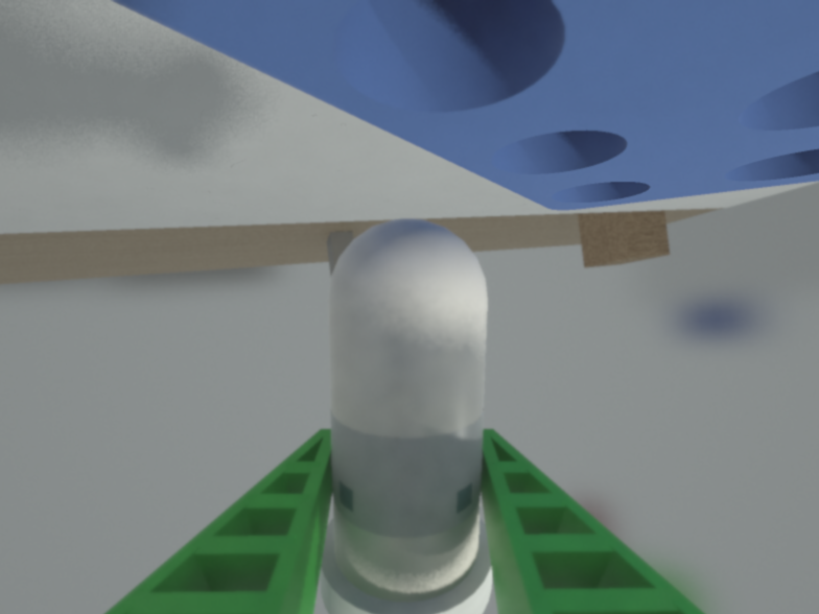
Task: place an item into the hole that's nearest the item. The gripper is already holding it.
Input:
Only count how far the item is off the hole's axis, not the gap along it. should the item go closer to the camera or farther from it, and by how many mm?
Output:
closer to the camera, 8.9 mm

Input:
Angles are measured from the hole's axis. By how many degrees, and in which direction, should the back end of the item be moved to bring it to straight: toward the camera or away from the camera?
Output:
4°, toward the camera

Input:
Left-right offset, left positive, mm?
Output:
5.8 mm
